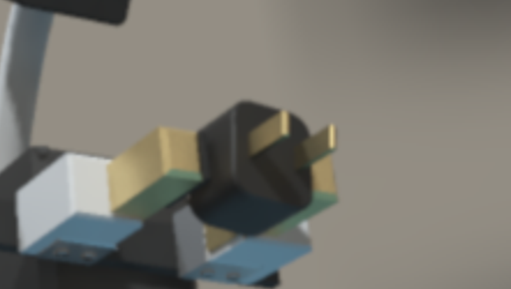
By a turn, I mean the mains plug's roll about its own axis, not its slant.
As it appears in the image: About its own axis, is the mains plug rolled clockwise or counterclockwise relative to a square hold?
Clockwise
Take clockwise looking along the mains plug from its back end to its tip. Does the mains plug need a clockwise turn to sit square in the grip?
Yes
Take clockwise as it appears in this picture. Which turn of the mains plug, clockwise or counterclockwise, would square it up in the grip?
Counterclockwise
